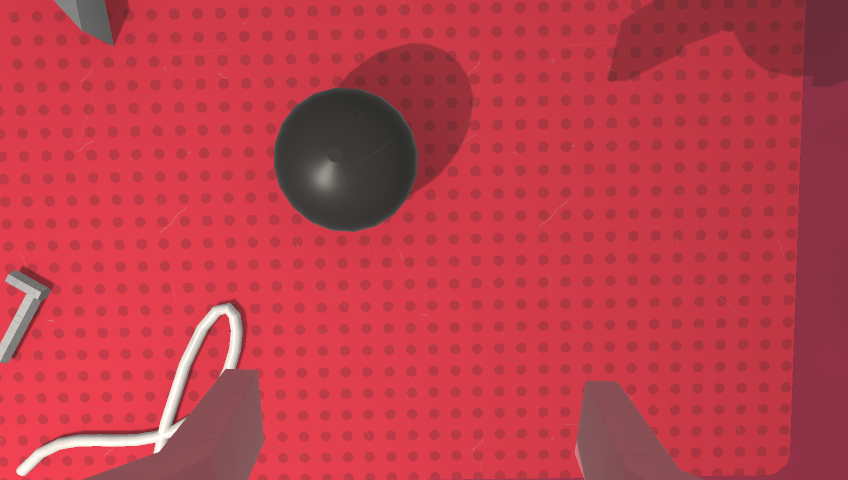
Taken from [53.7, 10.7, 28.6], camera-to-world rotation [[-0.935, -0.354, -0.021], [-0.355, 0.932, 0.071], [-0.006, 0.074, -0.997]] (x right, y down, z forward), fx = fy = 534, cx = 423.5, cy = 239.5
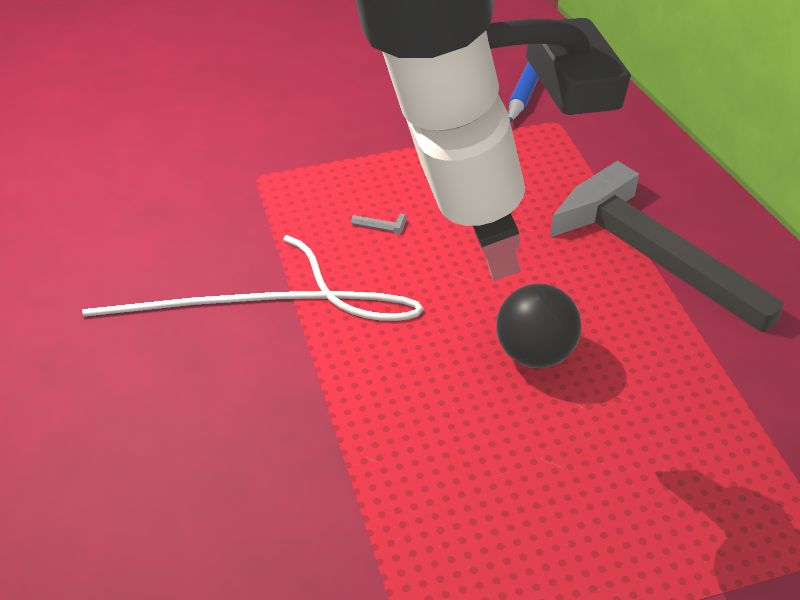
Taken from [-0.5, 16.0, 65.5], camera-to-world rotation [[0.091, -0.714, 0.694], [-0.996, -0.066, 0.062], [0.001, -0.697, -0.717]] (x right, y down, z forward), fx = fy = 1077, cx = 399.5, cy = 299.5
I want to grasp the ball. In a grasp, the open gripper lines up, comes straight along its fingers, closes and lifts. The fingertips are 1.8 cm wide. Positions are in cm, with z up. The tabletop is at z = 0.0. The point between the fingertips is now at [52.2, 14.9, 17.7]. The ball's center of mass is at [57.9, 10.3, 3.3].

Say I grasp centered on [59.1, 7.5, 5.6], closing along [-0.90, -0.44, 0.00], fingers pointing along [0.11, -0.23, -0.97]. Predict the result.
It slips out as the fingers close.
